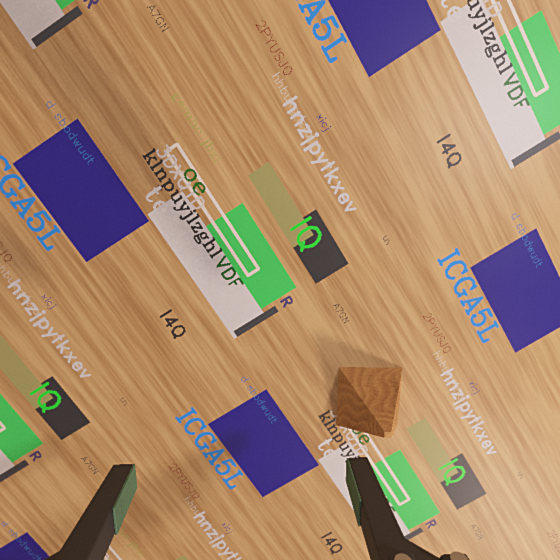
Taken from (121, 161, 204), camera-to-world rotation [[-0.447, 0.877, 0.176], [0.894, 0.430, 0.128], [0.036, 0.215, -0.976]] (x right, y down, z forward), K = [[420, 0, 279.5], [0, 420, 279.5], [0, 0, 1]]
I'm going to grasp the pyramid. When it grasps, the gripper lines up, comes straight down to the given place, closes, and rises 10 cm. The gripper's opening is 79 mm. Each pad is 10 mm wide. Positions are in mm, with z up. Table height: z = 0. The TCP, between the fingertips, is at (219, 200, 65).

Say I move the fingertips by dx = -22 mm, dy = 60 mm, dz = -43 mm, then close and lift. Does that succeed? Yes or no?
Yes

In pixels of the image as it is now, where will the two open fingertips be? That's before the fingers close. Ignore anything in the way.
(297, 426) and (457, 422)

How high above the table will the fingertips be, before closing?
22 mm
